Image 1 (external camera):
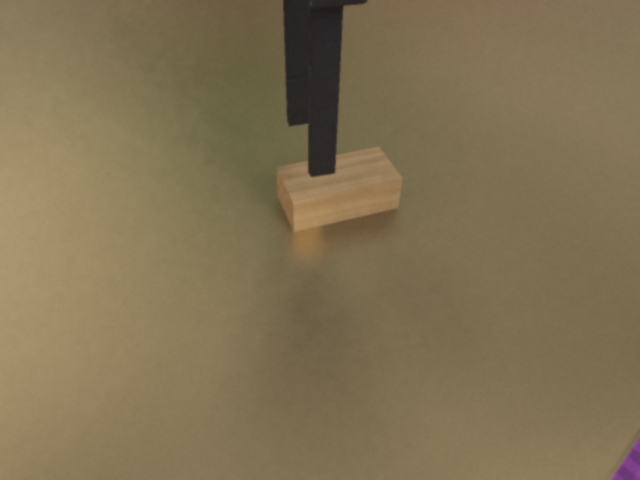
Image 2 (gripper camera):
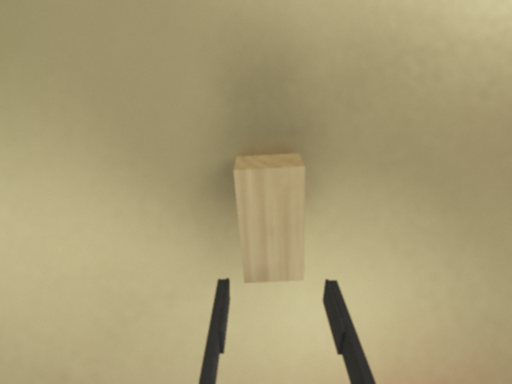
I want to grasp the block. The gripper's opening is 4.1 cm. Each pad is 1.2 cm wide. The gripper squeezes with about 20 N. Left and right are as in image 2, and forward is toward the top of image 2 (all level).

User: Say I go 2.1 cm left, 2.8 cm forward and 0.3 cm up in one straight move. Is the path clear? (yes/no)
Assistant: yes
